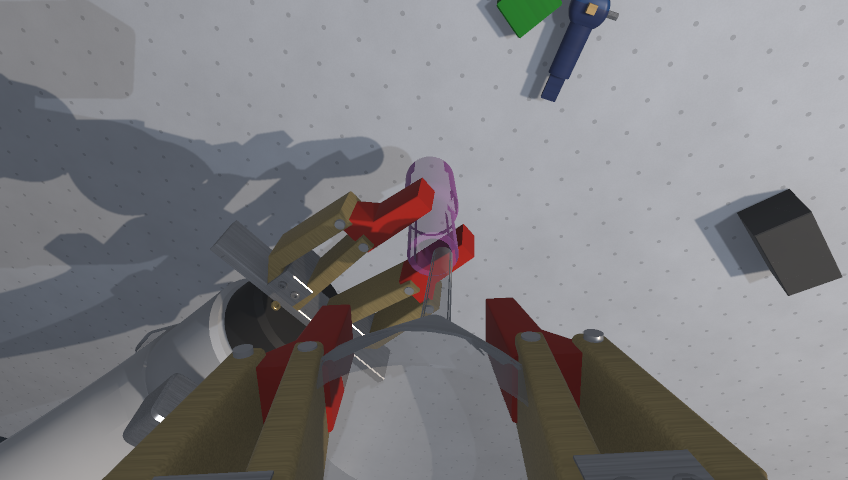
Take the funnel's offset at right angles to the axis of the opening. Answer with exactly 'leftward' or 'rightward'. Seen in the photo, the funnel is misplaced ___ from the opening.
rightward
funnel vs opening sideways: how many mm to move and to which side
4 mm, left
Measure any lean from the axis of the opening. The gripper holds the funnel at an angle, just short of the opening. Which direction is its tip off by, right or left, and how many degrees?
Right, 6 degrees
